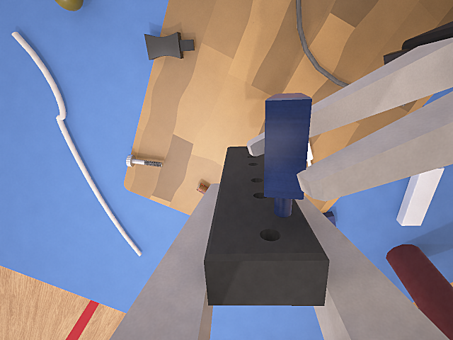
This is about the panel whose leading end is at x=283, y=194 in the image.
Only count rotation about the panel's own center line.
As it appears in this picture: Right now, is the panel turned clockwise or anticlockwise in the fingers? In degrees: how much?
clockwise, 26°
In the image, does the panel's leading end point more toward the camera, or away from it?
away
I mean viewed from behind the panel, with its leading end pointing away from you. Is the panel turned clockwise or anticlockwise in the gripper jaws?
clockwise
